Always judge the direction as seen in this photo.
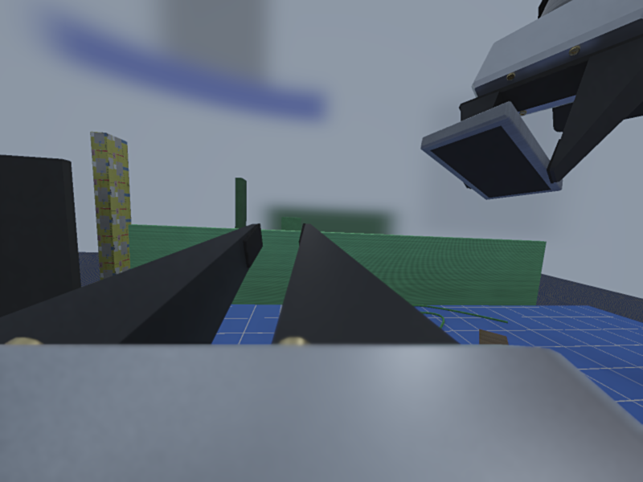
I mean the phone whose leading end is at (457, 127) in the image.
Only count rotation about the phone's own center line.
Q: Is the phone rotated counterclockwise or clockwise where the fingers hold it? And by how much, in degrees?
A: counterclockwise, 7°
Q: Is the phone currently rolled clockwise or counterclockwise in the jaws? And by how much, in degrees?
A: counterclockwise, 7°
